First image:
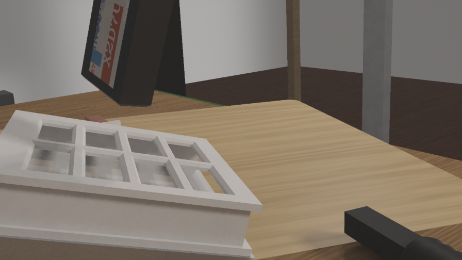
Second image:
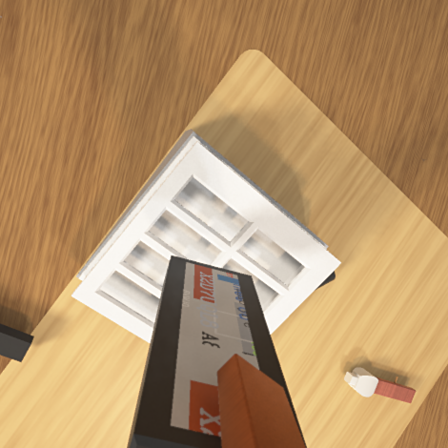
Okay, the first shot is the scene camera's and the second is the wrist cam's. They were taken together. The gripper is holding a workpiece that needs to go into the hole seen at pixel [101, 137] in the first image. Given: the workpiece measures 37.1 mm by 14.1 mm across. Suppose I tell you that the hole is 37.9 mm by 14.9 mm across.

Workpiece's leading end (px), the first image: [114, 91]
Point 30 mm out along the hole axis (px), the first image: [112, 76]
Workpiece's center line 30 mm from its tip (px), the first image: [127, 20]
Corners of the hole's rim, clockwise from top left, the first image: [86, 125], [115, 130], [119, 149], [86, 144]
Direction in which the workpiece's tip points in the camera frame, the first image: [-0.25, 0.92, 0.29]
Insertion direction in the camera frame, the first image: [-0.21, 0.96, 0.18]
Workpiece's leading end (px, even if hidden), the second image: [207, 278]
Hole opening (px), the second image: [248, 287]
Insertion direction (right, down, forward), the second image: [-0.11, -0.33, 0.94]
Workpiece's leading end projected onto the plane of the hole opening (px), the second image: [200, 252]
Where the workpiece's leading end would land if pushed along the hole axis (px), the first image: [102, 156]
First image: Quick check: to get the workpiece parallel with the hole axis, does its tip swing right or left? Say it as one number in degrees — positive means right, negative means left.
1
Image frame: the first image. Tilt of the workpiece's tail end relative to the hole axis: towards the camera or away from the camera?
Towards
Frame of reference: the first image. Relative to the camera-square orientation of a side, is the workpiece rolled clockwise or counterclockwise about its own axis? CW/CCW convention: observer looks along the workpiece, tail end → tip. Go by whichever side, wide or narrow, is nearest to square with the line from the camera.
Counterclockwise
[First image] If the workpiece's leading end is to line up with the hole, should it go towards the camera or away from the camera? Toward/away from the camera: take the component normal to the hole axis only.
Away
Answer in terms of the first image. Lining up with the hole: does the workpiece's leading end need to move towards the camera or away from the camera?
Away
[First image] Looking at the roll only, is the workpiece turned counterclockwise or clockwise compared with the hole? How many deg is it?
Counterclockwise, 24°
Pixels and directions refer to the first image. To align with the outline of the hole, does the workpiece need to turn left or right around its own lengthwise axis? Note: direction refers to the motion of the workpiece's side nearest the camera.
Left
